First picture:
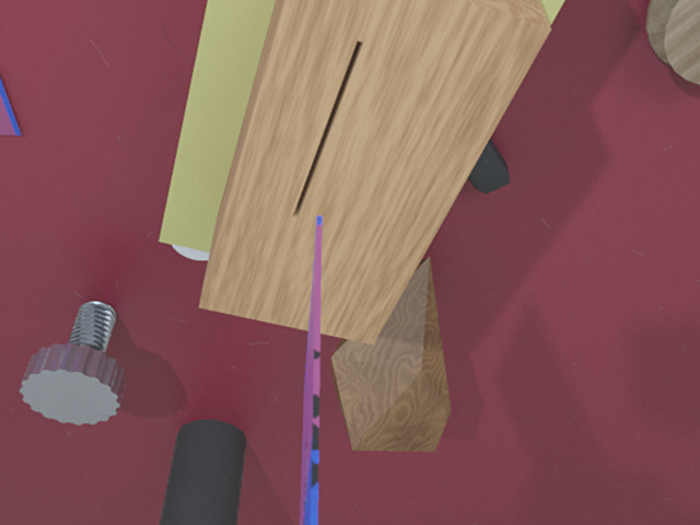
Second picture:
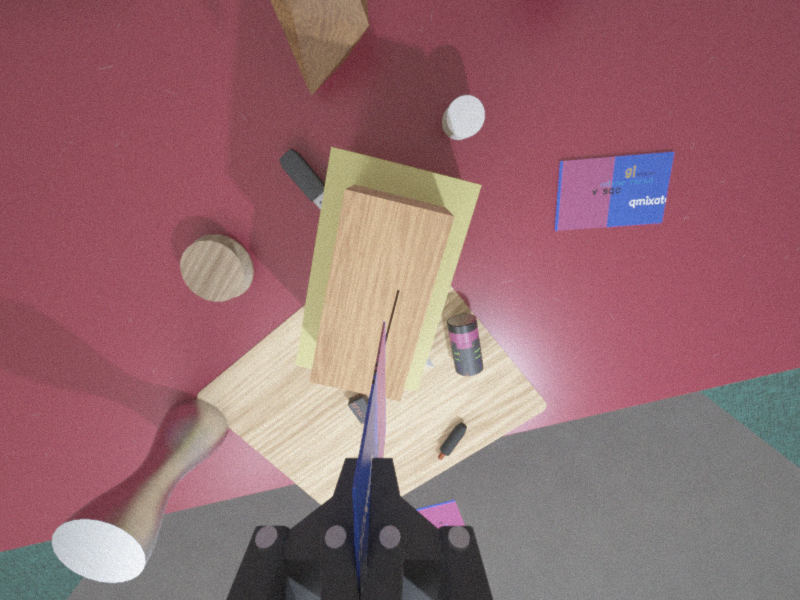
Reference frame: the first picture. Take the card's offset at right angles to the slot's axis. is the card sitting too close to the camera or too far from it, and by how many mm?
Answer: too far from the camera, 3.9 mm
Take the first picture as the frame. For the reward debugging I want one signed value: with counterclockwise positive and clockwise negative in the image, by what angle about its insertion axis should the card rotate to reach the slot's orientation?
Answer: -13°
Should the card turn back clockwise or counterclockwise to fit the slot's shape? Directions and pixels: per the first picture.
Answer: clockwise
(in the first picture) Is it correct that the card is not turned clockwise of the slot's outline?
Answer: Yes
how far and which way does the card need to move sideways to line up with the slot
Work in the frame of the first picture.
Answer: 0.8 mm right
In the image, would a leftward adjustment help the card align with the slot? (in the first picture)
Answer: No
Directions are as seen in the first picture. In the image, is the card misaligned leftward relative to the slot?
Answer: Yes
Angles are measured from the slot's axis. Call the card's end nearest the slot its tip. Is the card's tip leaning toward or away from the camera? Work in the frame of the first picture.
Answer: It's leaning toward the camera.
